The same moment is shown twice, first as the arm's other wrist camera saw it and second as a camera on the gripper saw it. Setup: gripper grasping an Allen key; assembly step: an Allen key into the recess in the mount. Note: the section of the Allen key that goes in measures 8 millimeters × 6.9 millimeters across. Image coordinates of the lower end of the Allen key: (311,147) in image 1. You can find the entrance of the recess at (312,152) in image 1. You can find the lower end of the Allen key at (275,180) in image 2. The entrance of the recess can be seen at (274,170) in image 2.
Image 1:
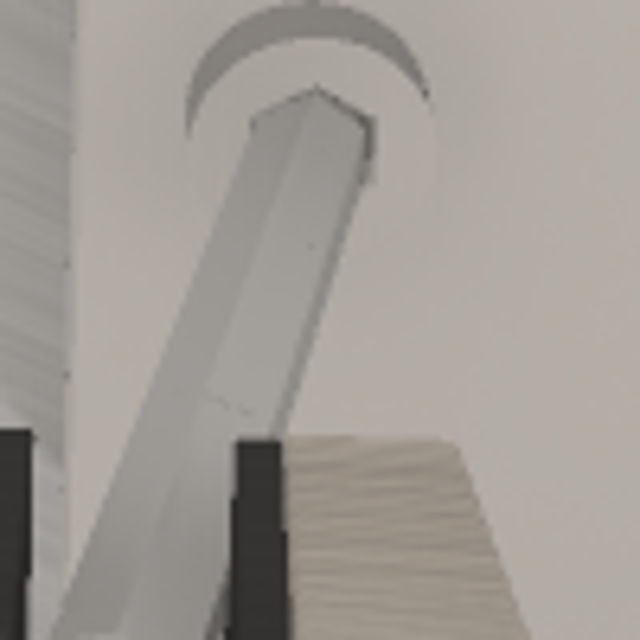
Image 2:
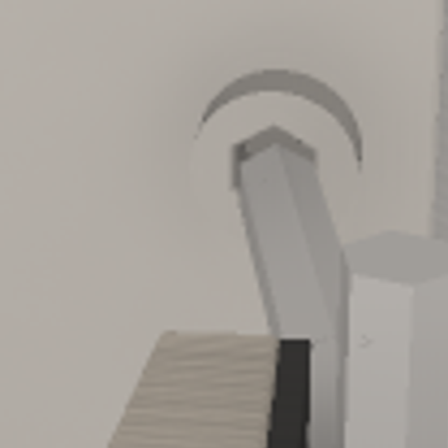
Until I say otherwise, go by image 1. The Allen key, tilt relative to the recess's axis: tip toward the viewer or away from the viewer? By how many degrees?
2° away
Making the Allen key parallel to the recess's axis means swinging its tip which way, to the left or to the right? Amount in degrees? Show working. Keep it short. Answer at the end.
Tip at (311,147)
50 mm back along its center line: (160,574)
If it were straight, that would be at (372,591)
The difference has a component of 208.0 px to the left
At about 20.56 px/mm, that's 208.0 / 20.56 = 10.1 mm
Its tail end leans asin(10.1 / 50) = 12° that way, so its tip points to the right
Answer: 12° left
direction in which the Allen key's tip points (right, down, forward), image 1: [0.16, -0.43, 0.89]
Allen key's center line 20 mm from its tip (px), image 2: (301,273)
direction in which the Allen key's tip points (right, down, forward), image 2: [-0.20, -0.39, 0.90]
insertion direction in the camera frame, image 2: [0.01, -0.39, 0.92]
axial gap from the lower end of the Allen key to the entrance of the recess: 0.8 mm
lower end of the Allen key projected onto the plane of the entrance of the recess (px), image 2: (275,177)
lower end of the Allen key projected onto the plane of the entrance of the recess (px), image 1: (310,142)
